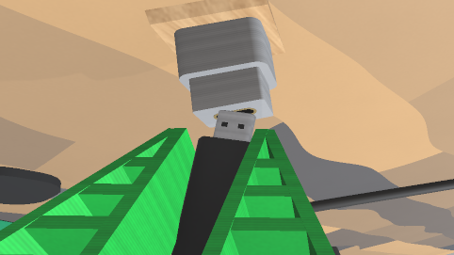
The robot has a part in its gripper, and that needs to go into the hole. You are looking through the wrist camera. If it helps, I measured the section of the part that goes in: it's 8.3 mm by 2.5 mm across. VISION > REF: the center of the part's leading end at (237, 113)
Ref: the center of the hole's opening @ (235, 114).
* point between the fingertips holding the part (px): (228, 151)
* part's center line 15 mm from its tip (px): (223, 178)
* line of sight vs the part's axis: 72°
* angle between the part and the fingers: 35°
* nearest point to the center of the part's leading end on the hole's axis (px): (236, 119)
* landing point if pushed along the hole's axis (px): (236, 107)
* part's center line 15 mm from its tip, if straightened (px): (246, 177)

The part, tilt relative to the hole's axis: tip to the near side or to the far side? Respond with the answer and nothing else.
near side

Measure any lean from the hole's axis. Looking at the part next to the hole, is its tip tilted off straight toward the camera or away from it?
Its tip is tilted off toward the camera.

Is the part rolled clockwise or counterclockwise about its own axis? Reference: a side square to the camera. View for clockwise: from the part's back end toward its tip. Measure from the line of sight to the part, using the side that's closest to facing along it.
counterclockwise

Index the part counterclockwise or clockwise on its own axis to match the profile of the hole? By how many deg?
0°

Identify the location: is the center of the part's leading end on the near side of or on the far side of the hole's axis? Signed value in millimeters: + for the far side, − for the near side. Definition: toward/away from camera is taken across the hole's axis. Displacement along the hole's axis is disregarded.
-3

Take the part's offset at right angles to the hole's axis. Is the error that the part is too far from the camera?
No
